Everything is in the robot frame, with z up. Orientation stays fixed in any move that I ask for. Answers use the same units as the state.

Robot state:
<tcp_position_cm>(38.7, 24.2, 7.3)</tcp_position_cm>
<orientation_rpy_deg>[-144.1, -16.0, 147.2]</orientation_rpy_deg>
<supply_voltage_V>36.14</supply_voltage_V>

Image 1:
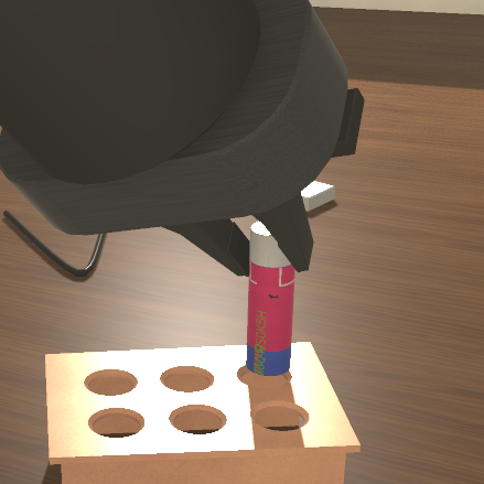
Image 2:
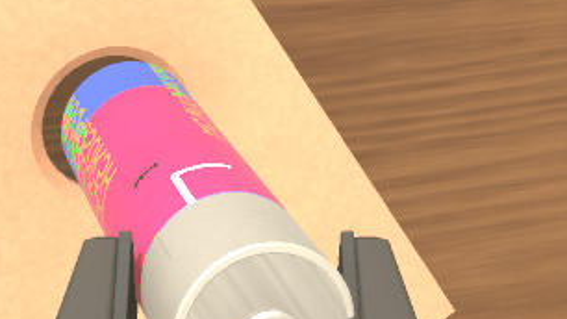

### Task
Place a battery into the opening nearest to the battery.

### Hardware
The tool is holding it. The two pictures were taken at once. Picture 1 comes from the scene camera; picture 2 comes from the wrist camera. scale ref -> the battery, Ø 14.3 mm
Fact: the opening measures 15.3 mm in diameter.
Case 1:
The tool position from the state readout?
(38.7, 24.2, 7.3)
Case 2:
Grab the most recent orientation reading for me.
[-144.1, -16.0, 147.2]
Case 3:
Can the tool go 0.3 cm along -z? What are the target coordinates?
(38.7, 24.2, 7.0)
